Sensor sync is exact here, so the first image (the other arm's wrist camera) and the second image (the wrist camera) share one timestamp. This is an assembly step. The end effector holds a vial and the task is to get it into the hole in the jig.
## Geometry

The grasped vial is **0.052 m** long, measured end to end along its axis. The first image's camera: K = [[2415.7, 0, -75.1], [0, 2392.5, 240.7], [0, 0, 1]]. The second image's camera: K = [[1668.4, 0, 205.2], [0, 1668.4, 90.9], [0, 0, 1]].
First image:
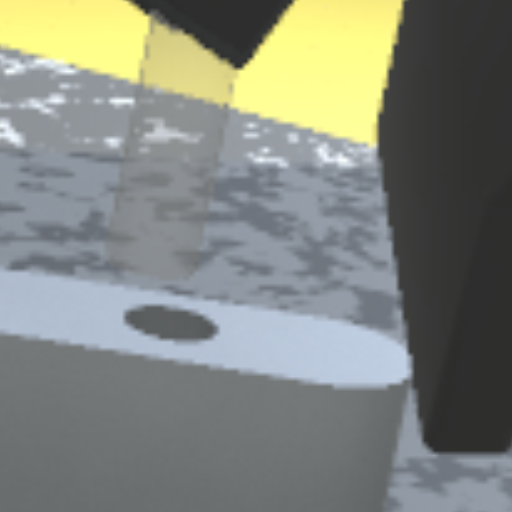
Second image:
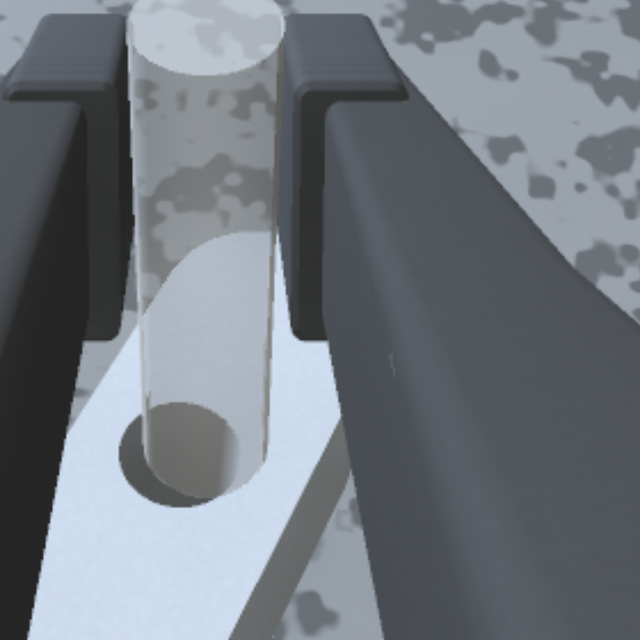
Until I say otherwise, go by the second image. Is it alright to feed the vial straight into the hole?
No. Tilt the vial's back end 3 degrees right and 4 degrees to the near side, pivoting on its leading end. Move the vial 2.5 mm left and 5.3 mm to the far side. Then push it straight in.
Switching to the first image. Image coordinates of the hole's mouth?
[170, 323]
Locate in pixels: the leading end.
[149, 266]
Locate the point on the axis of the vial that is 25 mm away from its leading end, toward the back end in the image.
[186, 80]
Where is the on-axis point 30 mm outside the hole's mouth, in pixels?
[205, 108]
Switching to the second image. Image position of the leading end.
[205, 450]
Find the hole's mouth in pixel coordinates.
[179, 453]
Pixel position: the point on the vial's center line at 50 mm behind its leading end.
[205, 47]
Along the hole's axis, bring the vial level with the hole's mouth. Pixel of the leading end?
[201, 500]
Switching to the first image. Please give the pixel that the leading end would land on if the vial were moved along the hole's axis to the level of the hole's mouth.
[139, 330]
